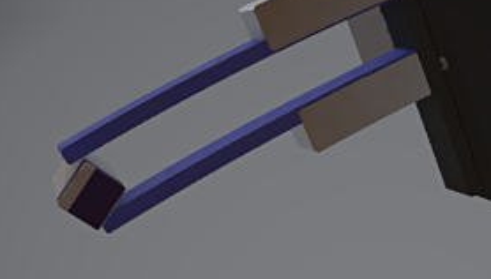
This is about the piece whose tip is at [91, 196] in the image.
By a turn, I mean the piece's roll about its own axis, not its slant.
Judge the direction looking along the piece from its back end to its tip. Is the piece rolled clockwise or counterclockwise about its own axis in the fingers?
Clockwise
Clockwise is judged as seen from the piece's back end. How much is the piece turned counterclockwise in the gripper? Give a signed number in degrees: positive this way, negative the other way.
-27
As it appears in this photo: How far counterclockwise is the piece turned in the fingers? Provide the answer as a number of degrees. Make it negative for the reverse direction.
27
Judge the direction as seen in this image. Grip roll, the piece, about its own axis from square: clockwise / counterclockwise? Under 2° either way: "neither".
Counterclockwise
